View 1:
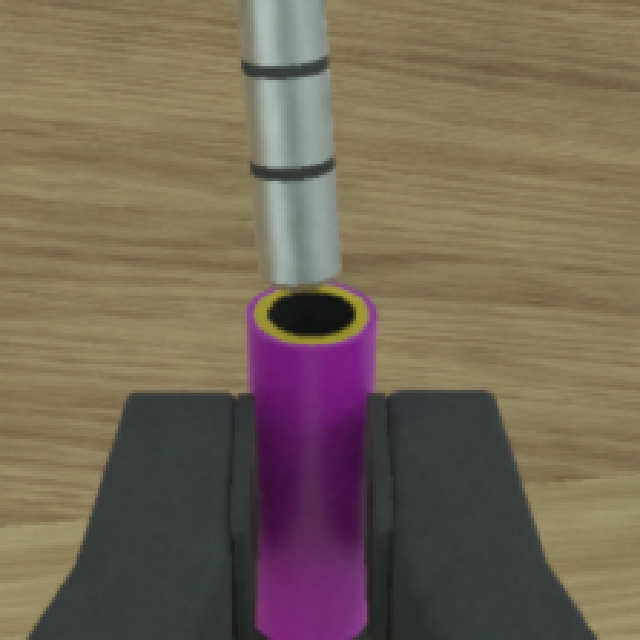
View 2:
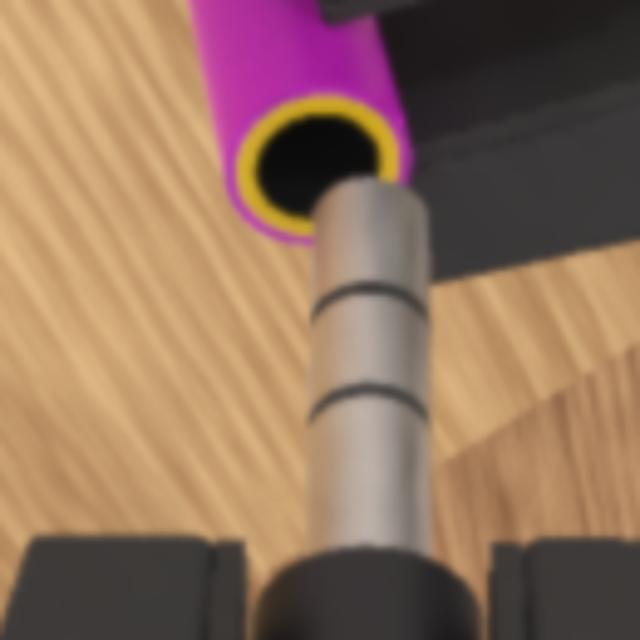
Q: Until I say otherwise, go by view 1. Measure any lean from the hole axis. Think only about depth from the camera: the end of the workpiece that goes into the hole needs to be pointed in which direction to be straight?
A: Away from the camera

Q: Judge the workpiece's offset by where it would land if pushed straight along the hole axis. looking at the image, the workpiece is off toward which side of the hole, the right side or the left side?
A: the left side

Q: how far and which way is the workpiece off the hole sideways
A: 1 mm left

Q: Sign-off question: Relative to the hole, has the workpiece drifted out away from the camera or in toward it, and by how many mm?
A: In toward the camera, 2 mm

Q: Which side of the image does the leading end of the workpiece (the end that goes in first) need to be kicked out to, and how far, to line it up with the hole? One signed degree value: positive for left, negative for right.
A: 4°

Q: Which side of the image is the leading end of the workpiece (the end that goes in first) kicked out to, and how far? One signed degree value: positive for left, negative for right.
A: -4°

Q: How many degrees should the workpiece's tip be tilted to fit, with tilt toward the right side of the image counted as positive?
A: -4°
